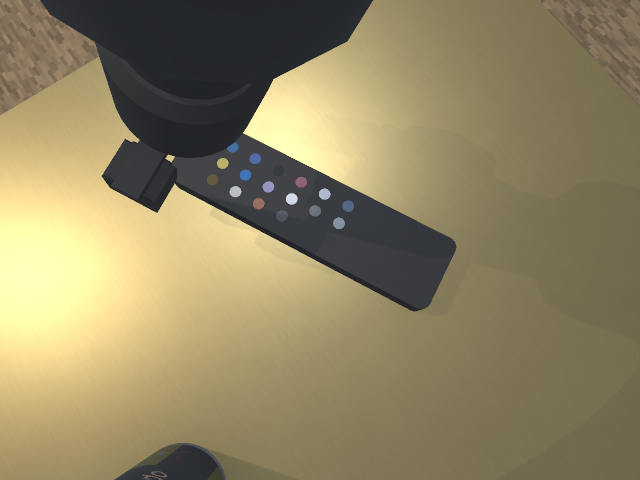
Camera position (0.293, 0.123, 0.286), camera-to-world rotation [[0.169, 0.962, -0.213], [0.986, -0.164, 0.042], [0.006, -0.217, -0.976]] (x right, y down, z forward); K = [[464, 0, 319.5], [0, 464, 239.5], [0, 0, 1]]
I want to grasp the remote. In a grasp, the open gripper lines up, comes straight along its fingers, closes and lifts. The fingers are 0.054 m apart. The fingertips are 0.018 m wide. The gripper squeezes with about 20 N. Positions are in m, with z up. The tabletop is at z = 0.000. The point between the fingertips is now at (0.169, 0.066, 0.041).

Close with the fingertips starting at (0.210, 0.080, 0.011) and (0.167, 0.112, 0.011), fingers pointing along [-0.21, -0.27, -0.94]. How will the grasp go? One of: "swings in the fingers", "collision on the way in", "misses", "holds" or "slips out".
holds
